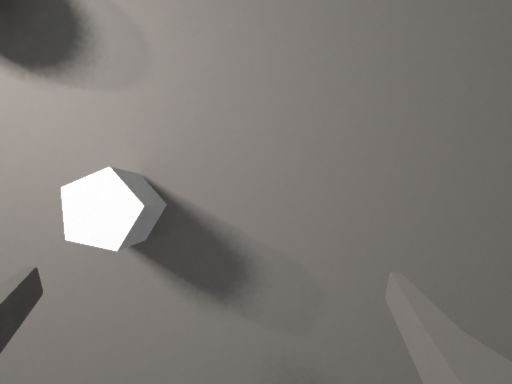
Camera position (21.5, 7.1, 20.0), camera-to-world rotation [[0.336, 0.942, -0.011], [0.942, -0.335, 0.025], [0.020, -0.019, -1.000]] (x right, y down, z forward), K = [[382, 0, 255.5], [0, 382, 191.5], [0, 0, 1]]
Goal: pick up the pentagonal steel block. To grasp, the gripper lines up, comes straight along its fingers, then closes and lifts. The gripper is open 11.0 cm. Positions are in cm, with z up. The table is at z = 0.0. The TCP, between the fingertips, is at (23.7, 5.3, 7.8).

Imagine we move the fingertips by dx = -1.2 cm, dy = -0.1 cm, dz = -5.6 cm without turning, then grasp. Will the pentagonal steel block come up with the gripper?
No
